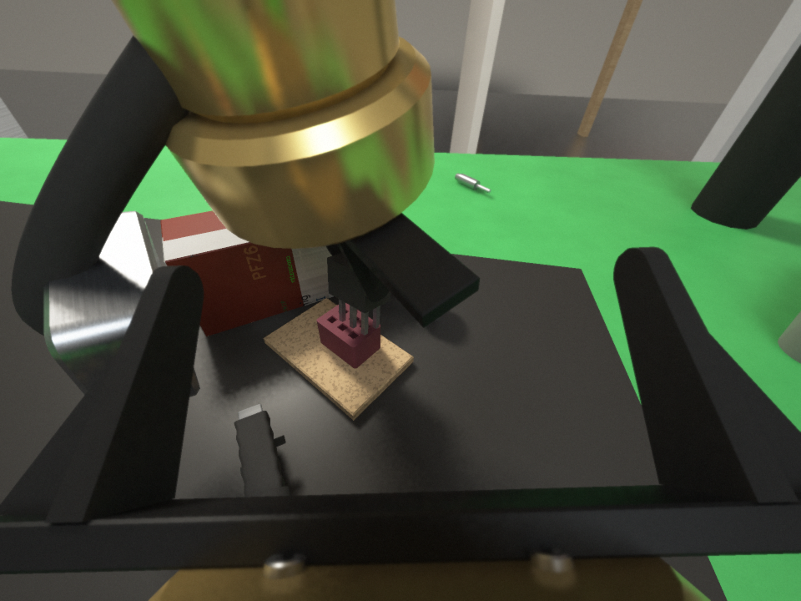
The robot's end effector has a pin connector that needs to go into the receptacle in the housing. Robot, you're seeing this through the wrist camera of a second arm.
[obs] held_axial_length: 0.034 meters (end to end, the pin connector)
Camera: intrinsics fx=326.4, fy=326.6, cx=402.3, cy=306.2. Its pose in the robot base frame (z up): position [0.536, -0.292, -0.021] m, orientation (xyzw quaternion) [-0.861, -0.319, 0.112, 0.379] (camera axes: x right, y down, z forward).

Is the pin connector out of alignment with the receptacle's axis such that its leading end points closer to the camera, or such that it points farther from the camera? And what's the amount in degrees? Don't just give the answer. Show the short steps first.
If it were straight, the pin connector would be seen about 44° from end-on
It's seen about 56° from end-on
Its upper end leans 56 - 44 = 12° farther from the camera, so its leading end points closer to the camera
Answer: 12 degrees closer
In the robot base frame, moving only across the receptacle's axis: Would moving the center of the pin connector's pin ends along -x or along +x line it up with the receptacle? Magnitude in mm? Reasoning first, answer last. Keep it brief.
Move right ≈ -5.4 mm, along [0.66, 0.75, 0.00]
Move farther from the camera ≈ 4.0 mm, along [-0.75, 0.66, 0.00]
x: -5.4 × 0.66 + 4.0 × -0.75 = -6.6 mm
Answer: 6.6 mm -x
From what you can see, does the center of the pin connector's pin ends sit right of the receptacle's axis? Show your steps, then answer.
Leading end at (359, 323), receptacle at (348, 322)
Gap along the axis ≈ 3.1 mm
Pushed straight in, it lands at (359, 327)
Its miss has a component of 10.5 px right
Scale that way ≈ 1.95 px/mm
Offset = 10.5 / 1.95 = 5.4 mm
Answer: Yes
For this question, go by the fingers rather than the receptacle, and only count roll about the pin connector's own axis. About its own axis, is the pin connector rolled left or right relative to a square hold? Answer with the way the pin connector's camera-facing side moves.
Right
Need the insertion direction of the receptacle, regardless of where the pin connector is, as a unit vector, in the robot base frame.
[0.00, 0.00, -1.00]
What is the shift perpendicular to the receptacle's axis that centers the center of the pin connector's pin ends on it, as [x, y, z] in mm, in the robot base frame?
[-6.6, -1.4, 0.0]
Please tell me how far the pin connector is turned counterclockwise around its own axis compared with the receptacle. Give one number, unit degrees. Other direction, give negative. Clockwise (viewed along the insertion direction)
-1
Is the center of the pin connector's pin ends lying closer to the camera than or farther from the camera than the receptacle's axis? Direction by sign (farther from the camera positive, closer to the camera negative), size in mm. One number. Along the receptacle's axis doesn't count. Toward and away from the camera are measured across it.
-4.0
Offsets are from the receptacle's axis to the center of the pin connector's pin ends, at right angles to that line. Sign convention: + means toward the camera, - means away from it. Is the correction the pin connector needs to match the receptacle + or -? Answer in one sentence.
The correction is -.
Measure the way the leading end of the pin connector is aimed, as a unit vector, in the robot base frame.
[0.11, -0.18, -0.98]
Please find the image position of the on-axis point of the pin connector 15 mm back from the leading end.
(359, 297)
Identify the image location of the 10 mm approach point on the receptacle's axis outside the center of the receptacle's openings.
(347, 309)
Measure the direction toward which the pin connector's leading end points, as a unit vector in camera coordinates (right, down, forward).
[-0.08, 0.85, 0.52]
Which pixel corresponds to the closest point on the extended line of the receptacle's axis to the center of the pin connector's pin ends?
(348, 318)
